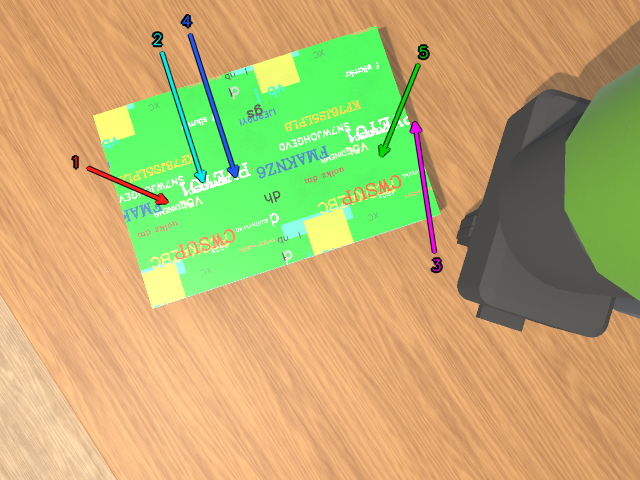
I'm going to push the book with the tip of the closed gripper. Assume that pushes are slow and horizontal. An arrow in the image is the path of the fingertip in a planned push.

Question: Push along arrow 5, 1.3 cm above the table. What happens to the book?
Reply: It slides, and turns clockwise by about 15° (seen from above).
